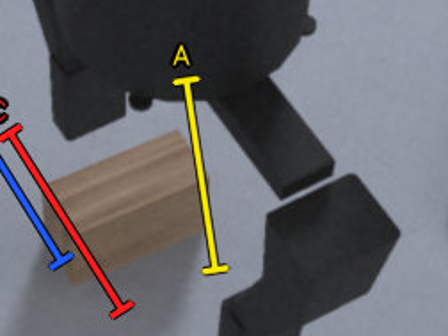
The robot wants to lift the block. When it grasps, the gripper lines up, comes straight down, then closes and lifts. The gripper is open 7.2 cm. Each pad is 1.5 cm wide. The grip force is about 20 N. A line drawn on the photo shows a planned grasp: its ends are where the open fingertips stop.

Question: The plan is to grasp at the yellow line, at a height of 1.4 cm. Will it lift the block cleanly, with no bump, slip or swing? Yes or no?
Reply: No
